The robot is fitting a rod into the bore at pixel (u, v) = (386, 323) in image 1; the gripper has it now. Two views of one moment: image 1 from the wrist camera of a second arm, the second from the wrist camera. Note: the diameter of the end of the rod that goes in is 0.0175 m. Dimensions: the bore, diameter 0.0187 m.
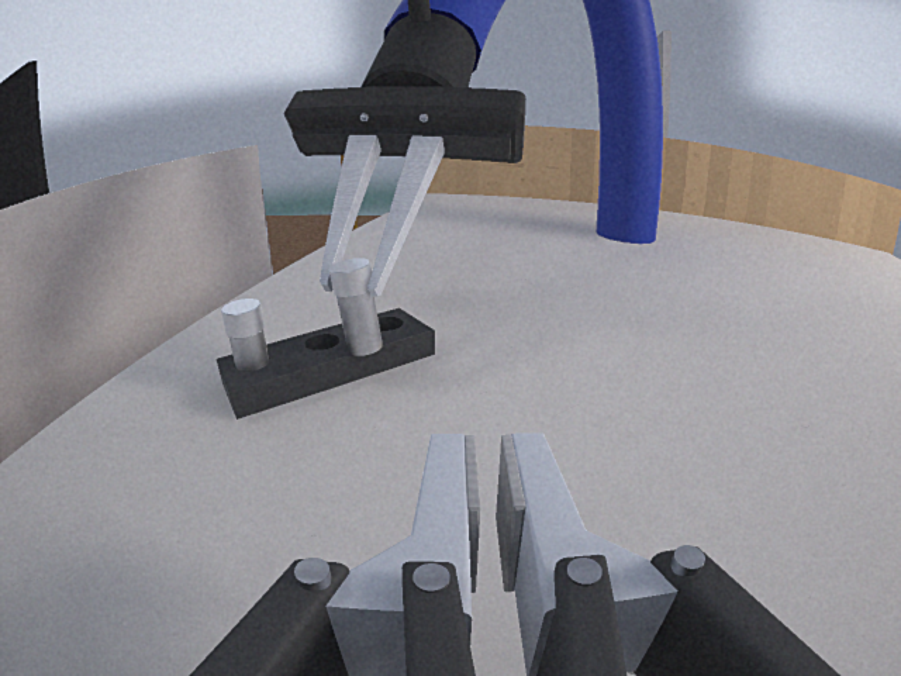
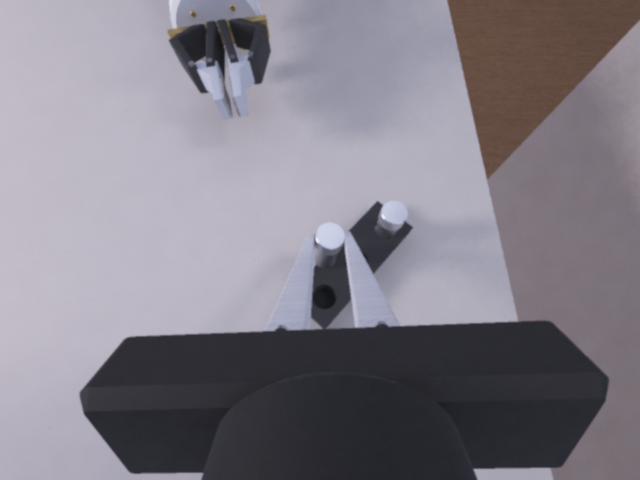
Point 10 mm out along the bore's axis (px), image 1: [385, 306]
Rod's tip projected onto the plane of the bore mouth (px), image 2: [324, 258]
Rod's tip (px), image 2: [324, 258]
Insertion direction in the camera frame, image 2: [0.01, 0.38, 0.93]
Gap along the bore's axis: 0.9 mm
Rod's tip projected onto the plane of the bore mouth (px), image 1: [365, 348]
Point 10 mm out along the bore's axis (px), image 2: [324, 294]
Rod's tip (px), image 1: [365, 347]
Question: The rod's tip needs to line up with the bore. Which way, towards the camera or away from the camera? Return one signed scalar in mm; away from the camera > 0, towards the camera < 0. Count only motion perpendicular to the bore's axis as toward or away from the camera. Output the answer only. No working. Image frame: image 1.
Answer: 28.0
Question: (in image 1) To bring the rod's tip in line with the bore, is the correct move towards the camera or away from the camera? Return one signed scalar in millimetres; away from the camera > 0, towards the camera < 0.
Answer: 28.0
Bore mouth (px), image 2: [324, 296]
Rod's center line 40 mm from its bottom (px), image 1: [350, 270]
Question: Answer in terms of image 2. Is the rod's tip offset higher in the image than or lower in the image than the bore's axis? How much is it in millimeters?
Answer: Higher, 30.5 mm
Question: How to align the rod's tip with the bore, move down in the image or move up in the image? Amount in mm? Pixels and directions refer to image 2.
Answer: Down, 30.5 mm
